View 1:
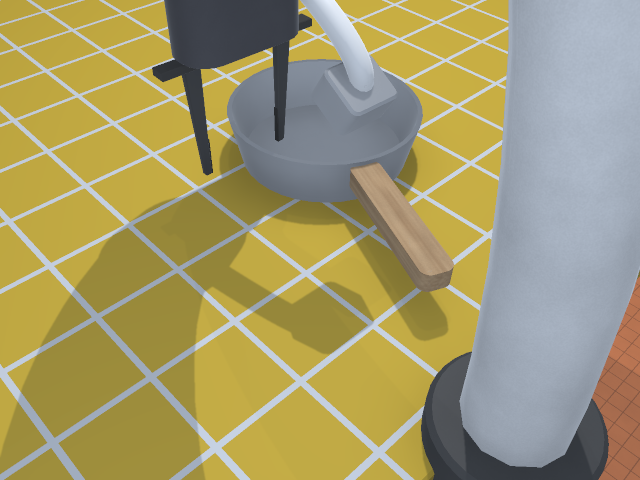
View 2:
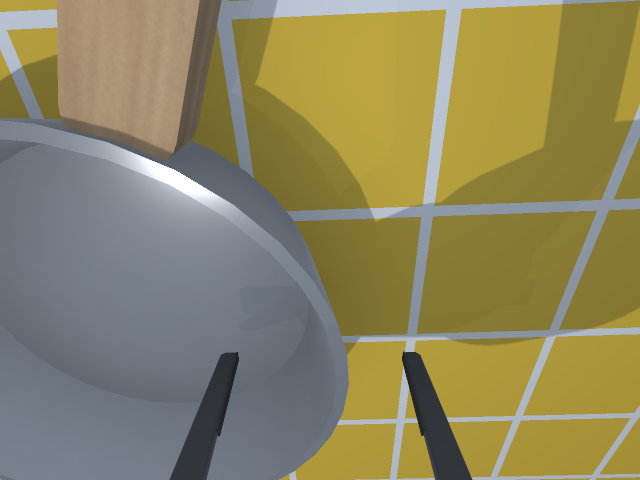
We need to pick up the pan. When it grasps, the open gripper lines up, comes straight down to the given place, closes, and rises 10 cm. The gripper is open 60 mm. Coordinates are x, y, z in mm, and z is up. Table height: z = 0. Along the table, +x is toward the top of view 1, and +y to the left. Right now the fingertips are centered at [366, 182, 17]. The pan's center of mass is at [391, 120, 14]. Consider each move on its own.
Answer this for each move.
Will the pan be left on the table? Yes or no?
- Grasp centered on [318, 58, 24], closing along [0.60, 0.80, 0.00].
Yes
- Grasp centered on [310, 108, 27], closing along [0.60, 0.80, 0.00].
Yes
